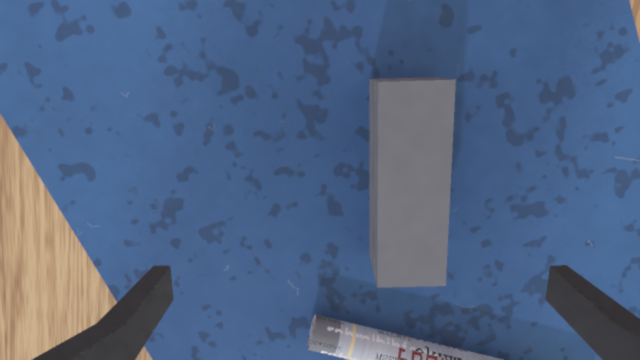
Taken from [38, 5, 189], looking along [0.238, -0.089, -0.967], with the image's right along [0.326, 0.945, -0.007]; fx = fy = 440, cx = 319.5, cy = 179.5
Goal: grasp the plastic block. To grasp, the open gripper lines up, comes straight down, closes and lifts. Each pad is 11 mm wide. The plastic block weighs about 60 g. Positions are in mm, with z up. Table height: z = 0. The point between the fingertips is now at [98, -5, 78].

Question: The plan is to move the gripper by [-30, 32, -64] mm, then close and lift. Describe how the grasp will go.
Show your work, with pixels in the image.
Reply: Open fingertips: [268, 117] and [533, 116]
Their height above the table: 14 mm
Way in: clear.
The fingers overlap it by 17 mm from their tips.
Width at the pads: 27 mm
Once gripped, the pads press on it head-on.
Weight: about 60 g
Center of mass: [406, 179], 25 mm horizontally from the middle of where it's gripped
The pads can hold that.
Answer: It's held firmly, and lifts cleanly.

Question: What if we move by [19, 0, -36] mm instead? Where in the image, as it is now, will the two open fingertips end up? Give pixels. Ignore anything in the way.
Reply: [225, 279] and [509, 279]

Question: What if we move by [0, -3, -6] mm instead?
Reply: [170, 276] and [528, 276]

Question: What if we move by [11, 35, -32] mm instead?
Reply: [306, 236] and [608, 236]

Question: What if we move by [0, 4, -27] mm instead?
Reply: [210, 241] and [521, 240]
